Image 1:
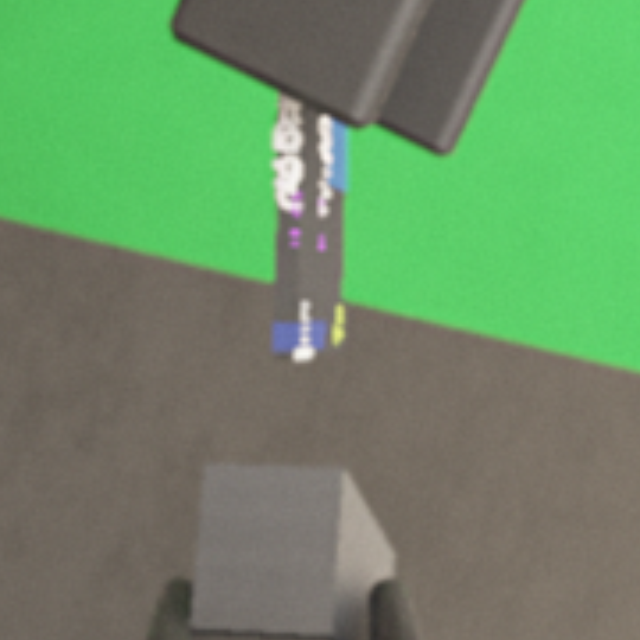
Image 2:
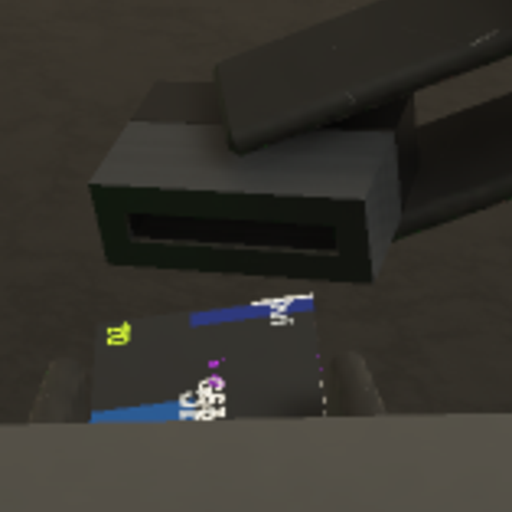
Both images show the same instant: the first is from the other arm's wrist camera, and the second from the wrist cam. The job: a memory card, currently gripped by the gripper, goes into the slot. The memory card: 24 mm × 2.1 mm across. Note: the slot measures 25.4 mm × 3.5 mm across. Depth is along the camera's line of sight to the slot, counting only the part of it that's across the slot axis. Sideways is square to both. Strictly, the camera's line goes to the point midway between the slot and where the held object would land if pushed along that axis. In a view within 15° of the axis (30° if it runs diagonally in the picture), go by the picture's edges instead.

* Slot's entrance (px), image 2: (229, 233)
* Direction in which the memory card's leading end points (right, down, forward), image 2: [-0.01, -0.64, 0.77]
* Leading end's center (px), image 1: (309, 354)
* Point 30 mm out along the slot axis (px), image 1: (333, 201)
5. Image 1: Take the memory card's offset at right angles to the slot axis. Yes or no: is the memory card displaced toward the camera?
Yes
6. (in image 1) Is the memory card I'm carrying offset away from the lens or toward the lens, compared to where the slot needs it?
It's offset toward the lens.
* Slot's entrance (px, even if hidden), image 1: (308, 513)
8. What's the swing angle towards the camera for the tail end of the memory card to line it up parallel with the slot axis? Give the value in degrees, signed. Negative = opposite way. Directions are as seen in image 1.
-19.4
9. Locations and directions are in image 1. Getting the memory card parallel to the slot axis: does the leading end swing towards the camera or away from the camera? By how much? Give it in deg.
19.4° towards
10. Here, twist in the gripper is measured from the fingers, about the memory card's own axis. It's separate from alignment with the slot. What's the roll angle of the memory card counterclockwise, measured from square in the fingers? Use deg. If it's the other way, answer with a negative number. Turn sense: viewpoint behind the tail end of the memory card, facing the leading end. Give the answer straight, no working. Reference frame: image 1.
8.0
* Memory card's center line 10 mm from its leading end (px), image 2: (206, 372)
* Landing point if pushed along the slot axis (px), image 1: (297, 508)
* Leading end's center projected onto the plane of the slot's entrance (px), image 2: (244, 239)
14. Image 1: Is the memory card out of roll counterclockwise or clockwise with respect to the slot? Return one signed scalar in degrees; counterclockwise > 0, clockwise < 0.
0.3
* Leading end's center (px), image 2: (204, 315)
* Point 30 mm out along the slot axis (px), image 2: (140, 401)
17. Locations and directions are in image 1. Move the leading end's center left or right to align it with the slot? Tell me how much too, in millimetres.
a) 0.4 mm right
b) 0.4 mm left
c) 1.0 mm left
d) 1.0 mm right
d
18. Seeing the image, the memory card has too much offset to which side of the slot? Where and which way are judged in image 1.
The left
